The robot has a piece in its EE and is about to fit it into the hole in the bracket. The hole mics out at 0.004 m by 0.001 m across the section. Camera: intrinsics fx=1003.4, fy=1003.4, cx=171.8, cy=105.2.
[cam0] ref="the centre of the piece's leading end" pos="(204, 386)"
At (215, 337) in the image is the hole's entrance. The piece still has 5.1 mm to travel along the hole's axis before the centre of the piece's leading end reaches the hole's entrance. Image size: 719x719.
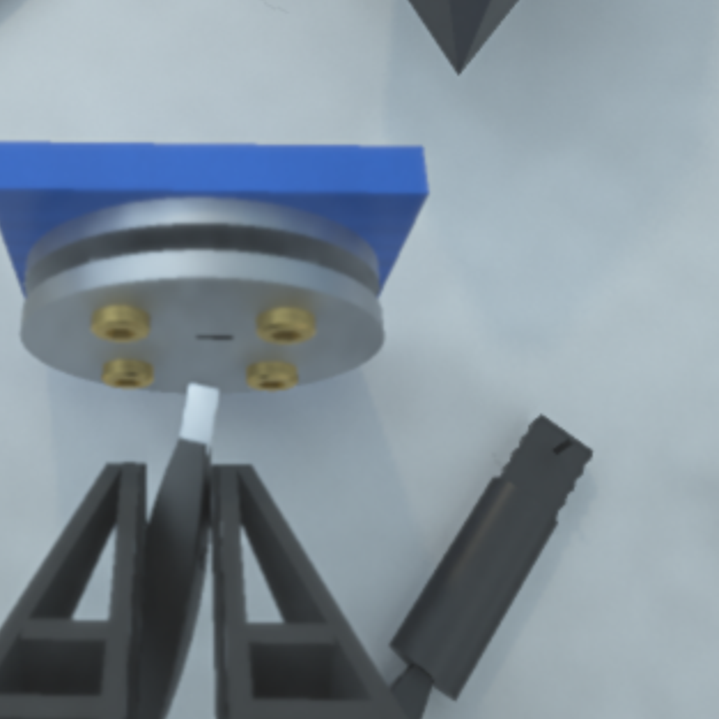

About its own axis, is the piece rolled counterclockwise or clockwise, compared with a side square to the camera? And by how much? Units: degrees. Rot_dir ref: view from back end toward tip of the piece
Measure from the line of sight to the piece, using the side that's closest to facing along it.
Can't tell exactly from this view: probably between 9° counterclockwise and 43° counterclockwise. I'd look again from closer, or from another side.
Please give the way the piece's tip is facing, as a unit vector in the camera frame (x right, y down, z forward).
[0.19, -0.96, 0.21]
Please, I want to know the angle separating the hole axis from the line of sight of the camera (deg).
72°
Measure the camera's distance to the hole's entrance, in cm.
11.3 cm
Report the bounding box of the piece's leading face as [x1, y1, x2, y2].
[188, 383, 220, 390]
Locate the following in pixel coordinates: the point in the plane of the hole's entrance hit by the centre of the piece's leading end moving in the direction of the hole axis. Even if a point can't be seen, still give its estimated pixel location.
(204, 340)
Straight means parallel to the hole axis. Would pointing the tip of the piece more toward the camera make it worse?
Yes
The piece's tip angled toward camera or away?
toward
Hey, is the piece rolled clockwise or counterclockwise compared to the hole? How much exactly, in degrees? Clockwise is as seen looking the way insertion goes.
Can't tell exactly from this view: somewhere between 8° counterclockwise and 41° counterclockwise. I'd look again from closer, or from another side.
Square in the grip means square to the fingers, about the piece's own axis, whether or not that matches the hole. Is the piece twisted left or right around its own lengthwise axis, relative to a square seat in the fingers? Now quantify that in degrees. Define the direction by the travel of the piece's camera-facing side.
Unclear from this view: somewhere between 36° left and 3° left. I'd look again from closer, or from another side.
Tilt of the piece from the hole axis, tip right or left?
right
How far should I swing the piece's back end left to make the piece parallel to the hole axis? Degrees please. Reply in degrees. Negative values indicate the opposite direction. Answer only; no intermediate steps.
-11
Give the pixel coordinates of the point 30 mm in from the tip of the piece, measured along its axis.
(150, 687)
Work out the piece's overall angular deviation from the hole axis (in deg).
21°
